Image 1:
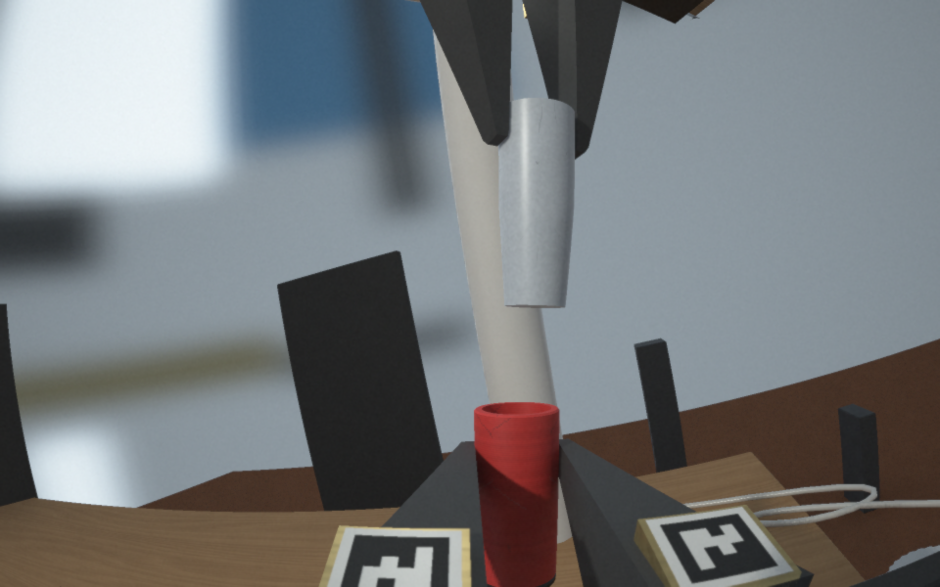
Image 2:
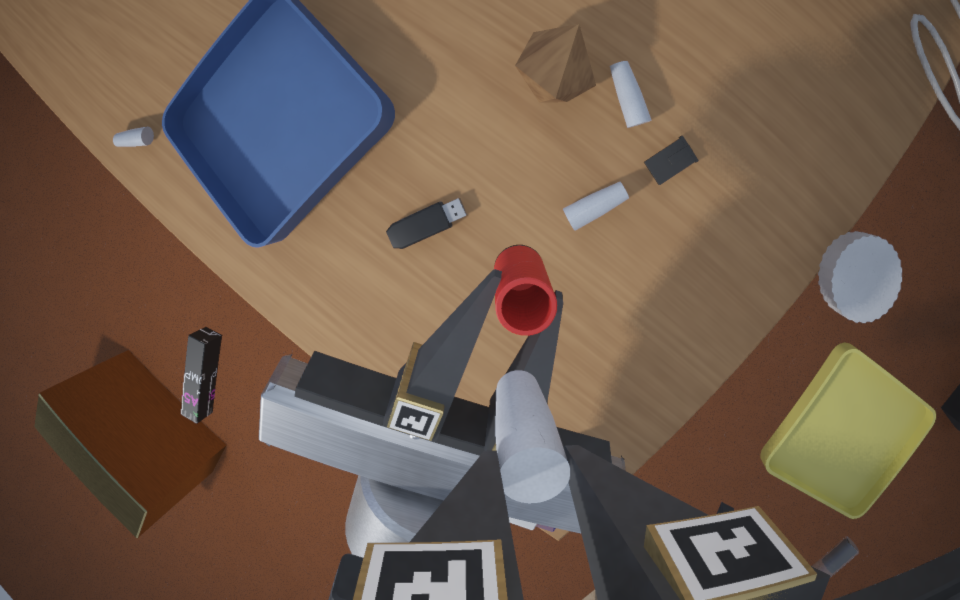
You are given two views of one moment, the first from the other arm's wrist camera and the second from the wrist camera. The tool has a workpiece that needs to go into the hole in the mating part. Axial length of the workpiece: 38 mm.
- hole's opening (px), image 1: [516, 408]
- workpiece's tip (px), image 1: [534, 306]
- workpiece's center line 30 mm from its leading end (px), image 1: [536, 153]
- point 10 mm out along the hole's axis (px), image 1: [516, 362]
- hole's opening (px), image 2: [526, 307]
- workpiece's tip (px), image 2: [517, 388]
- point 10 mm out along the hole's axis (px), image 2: [528, 320]
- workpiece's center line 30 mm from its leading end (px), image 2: [530, 453]
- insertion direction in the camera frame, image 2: [0.01, -0.34, 0.94]
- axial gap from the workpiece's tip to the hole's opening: 21.7 mm
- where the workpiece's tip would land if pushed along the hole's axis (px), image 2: [513, 354]
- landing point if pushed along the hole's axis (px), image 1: [536, 421]
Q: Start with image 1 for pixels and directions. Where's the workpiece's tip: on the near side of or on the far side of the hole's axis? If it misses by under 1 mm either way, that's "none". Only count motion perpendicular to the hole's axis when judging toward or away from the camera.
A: near side
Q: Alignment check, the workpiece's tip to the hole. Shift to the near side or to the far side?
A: far side
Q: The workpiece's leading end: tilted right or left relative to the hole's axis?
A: left
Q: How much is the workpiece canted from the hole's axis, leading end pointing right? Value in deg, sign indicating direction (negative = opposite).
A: -2
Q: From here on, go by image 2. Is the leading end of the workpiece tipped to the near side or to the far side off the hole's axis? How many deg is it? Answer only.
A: 0 degrees
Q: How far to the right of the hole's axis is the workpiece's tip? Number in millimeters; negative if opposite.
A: -5.8
